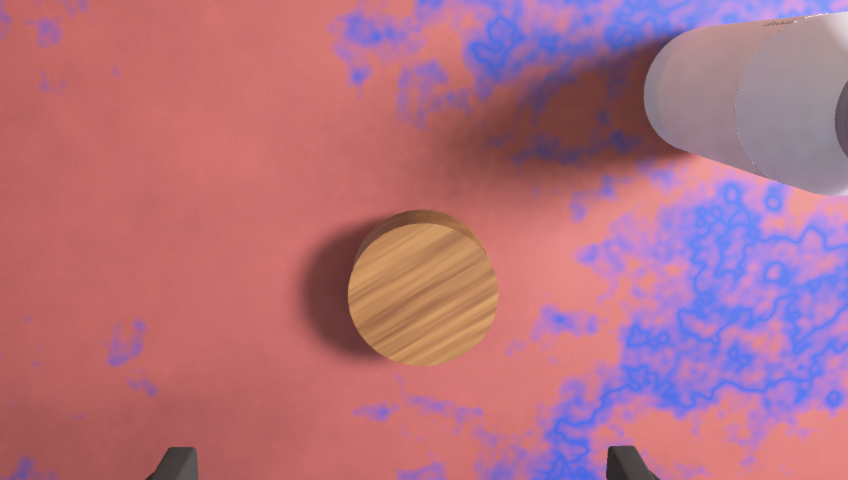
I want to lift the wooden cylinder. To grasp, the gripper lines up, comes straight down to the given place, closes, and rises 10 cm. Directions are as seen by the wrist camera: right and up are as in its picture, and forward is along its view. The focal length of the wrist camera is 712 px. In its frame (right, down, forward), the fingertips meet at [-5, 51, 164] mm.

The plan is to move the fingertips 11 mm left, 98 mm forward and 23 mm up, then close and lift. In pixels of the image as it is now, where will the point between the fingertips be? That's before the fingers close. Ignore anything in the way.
[382, 318]

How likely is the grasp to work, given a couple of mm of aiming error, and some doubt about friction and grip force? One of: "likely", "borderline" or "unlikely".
borderline

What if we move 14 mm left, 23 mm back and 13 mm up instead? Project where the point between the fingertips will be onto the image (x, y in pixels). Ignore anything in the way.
[331, 433]

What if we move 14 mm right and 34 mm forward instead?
[456, 423]

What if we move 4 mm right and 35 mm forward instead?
[420, 423]

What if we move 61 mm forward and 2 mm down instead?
[409, 407]

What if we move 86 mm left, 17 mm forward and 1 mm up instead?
[68, 436]

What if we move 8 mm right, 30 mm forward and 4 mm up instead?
[436, 413]

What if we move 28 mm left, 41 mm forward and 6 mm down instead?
[310, 439]
